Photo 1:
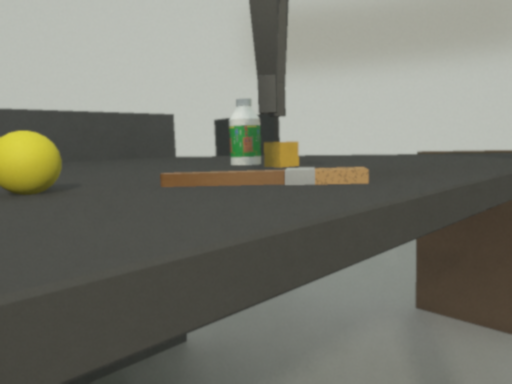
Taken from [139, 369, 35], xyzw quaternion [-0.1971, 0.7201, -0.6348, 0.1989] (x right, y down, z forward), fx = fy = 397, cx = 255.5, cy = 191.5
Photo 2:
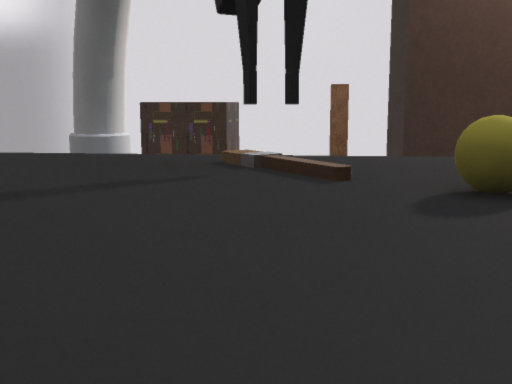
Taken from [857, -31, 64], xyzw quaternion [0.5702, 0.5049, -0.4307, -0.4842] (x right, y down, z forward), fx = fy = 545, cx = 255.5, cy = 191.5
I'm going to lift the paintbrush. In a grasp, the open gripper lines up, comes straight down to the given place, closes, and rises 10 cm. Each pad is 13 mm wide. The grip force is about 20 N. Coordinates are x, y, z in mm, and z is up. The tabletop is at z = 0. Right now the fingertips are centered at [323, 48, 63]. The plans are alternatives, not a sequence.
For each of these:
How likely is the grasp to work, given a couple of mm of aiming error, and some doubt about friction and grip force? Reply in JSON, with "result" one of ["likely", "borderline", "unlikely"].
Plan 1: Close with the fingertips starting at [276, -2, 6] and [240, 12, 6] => {"result": "unlikely"}
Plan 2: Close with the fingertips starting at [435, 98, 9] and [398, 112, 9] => {"result": "unlikely"}
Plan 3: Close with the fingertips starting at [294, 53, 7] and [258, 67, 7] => {"result": "unlikely"}
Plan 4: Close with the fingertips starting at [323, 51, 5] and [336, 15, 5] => {"result": "unlikely"}
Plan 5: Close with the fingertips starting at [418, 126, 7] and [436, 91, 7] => {"result": "unlikely"}
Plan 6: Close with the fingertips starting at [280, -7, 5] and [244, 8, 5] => {"result": "unlikely"}
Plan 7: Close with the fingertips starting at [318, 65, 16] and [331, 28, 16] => {"result": "unlikely"}
